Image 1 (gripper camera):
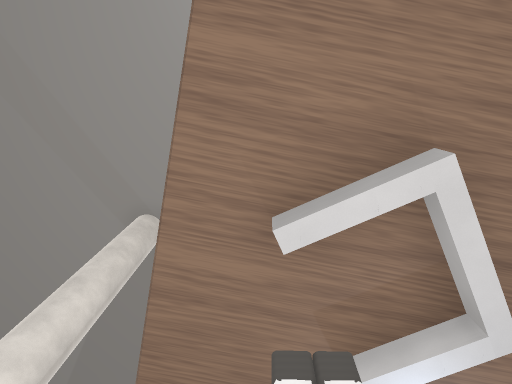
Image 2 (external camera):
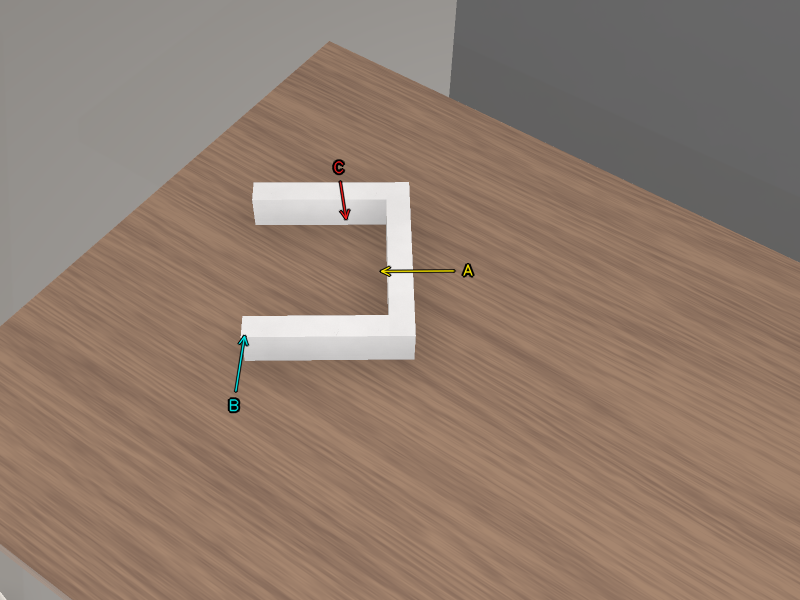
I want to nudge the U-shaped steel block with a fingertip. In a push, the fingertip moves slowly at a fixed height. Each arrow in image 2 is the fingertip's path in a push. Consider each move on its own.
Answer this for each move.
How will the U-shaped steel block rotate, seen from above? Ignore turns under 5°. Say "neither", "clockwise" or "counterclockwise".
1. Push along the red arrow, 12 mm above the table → neither
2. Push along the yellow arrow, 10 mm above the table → neither
